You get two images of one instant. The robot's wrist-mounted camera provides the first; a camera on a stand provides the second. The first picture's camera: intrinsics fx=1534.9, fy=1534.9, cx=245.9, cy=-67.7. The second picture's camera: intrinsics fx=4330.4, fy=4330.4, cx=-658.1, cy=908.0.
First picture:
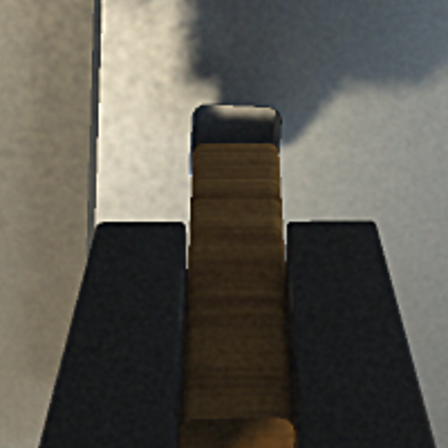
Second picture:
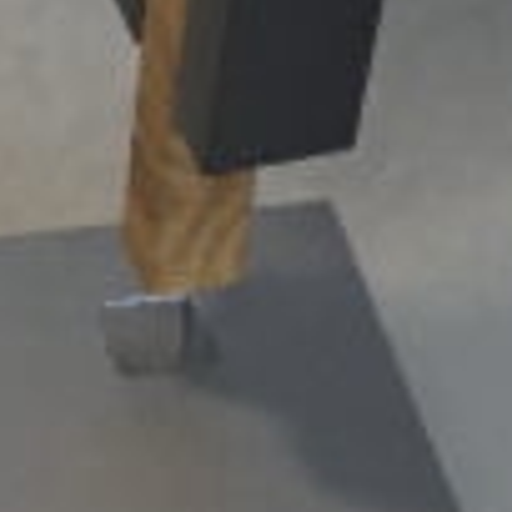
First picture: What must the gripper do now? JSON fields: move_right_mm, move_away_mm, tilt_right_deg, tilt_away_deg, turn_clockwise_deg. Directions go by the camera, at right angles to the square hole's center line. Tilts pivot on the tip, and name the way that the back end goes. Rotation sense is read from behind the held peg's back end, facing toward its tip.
{"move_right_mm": -0.1, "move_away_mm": 0.9, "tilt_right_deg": 0, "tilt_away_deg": -3, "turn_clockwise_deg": 4}

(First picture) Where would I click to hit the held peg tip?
[236, 180]

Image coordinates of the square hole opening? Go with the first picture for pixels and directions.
[235, 145]

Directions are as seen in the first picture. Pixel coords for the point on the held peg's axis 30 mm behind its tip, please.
[236, 373]

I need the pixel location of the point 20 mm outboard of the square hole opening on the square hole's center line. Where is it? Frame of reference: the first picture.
[235, 244]

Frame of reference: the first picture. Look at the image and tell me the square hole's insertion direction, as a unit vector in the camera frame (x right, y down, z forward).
[-0.01, -0.34, 0.94]

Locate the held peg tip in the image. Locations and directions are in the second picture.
[181, 256]

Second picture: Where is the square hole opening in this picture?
[156, 335]

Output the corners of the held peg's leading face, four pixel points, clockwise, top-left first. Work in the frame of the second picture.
[117, 232], [213, 213], [246, 280], [149, 299]

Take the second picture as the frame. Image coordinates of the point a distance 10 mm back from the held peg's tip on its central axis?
[192, 169]

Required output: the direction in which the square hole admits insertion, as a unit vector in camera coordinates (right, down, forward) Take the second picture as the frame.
[0.01, 0.62, 0.78]

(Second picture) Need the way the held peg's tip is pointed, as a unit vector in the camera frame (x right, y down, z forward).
[0.06, 0.62, 0.79]

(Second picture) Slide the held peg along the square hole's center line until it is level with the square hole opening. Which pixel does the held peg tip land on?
[167, 334]

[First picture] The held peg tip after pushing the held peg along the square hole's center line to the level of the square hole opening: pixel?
[236, 137]

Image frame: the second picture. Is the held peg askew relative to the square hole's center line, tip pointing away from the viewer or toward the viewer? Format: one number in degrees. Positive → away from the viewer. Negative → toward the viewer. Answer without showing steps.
1
